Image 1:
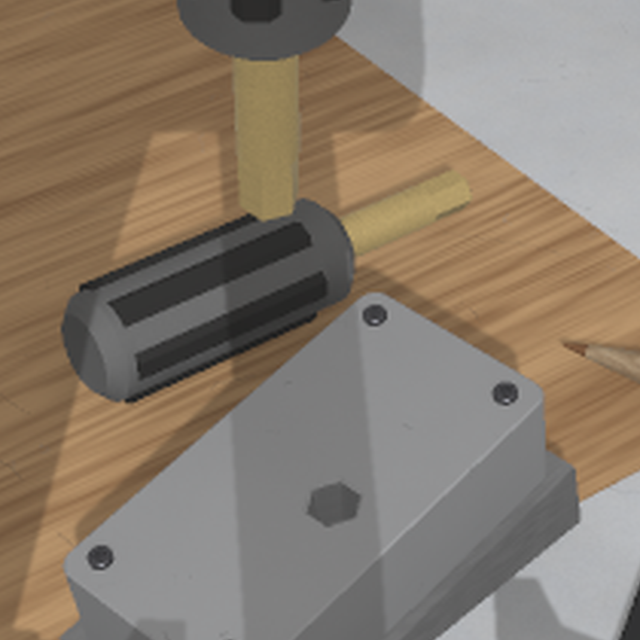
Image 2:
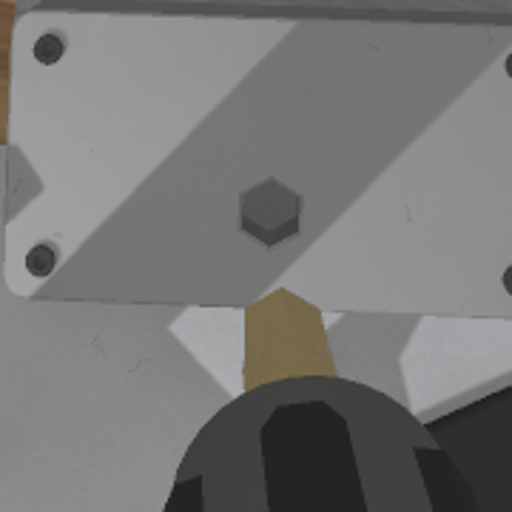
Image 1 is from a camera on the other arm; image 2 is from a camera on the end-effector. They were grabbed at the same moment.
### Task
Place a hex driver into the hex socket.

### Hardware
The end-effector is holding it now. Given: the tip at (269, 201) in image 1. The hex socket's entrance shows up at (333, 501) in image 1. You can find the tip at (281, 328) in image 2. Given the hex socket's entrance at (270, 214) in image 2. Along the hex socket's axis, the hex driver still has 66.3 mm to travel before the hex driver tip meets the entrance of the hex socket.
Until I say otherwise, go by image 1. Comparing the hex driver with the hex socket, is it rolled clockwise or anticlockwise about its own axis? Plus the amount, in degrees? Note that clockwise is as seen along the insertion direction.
2° anticlockwise
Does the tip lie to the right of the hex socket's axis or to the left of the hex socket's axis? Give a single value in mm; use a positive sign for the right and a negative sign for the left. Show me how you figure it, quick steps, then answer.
Tip at (269, 201), hex socket at (333, 501)
Gap along the axis ≈ 66.3 mm
Pushed straight in, it lands at (319, 493)
Its miss has a component of 12.5 px to the left
Scale that way ≈ 6.17 px/mm
Offset = 12.5 / 6.17 = 2.0 mm
Final answer: -2.0
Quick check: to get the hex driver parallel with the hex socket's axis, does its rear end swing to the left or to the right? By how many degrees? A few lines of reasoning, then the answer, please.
Tip at (269, 201)
30 mm back along its center line: (265, 38)
If it were straight, that would be at (240, 33)
The difference has a component of 23.9 px to the right
At about 7.82 px/mm, that's 23.9 / 7.82 = 3.1 mm
Its rear end leans asin(3.1 / 30) = 6° that way, so its tip points to the left
Final answer: 6° left
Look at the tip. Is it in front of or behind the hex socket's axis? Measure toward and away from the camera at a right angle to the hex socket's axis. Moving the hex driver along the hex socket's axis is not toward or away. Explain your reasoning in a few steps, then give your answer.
Tip at (269, 201), hex socket at (333, 501)
Gap along the axis ≈ 66.3 mm
Pushed straight in, it lands at (319, 493)
Its miss has a component of 10.2 px away from the viewer
Scale that way ≈ 4.85 px/mm
Offset = 10.2 / 4.85 = 2.1 mm
Final answer: behind
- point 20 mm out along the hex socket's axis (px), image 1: (320, 422)
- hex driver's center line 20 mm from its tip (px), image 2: (297, 420)
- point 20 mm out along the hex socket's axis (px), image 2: (273, 247)
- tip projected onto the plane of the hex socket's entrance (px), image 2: (269, 192)
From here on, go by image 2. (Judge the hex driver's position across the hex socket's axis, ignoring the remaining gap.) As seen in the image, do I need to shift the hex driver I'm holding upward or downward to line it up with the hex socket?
downward
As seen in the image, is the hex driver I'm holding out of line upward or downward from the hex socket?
upward
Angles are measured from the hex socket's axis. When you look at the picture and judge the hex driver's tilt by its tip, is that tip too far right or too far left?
The tip is too far left.
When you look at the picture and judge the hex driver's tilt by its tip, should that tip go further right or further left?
The tip should go further right.
